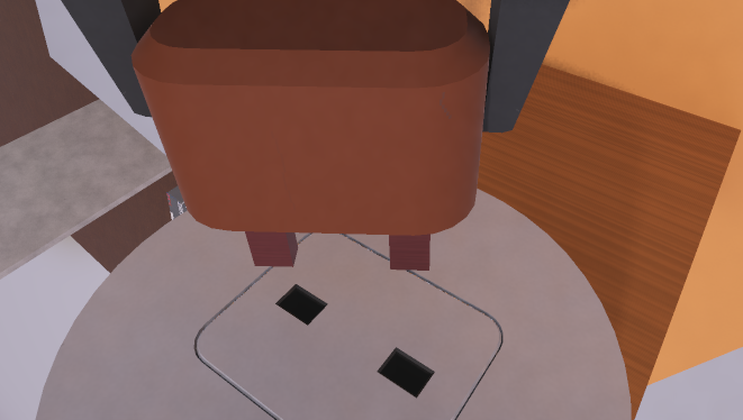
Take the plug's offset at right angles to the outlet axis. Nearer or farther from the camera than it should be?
farther

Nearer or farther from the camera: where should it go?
nearer

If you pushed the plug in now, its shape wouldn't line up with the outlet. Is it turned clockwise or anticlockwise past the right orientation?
It's turned anticlockwise past it.

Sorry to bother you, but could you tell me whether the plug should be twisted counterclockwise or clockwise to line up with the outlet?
Clockwise

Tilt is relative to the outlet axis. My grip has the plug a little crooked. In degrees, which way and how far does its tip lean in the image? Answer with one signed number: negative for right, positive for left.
-2°

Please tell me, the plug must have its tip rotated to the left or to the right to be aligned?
To the left.
